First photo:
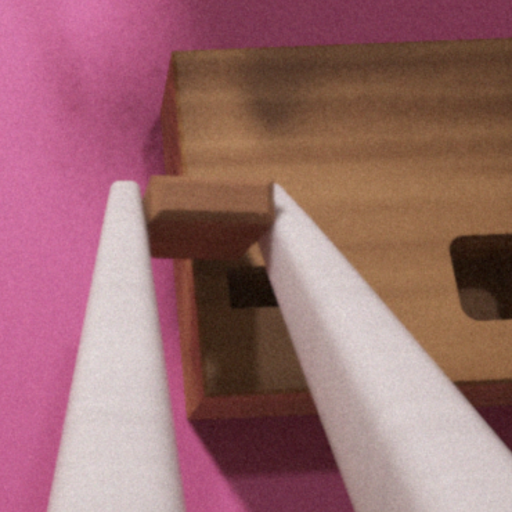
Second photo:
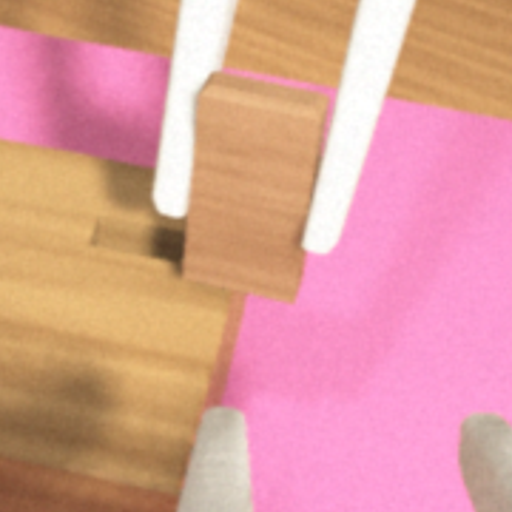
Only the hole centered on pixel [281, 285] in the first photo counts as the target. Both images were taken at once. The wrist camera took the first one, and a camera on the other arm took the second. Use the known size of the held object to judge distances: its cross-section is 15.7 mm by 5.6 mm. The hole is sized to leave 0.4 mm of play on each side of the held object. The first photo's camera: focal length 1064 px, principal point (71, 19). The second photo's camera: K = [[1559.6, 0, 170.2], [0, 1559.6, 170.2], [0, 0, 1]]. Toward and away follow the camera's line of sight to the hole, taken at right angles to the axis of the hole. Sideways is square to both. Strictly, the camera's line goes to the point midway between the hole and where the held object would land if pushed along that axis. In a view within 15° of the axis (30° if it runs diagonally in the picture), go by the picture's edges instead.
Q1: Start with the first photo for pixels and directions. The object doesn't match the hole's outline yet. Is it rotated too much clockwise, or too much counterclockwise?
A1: It's rotated too much clockwise.
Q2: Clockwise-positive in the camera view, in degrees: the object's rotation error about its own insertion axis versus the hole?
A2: 4°
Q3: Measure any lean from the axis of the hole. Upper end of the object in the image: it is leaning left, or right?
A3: right
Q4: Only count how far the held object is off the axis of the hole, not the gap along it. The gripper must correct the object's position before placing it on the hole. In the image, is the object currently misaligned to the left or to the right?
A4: To the left
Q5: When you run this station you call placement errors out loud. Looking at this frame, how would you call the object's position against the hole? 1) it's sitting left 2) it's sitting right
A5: 1
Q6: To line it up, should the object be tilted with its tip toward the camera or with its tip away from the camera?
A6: Tilt it 4° with its tip toward the camera.
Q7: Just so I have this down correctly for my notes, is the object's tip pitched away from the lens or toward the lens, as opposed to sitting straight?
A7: Away
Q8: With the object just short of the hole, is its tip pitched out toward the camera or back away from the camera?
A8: Back away from the camera
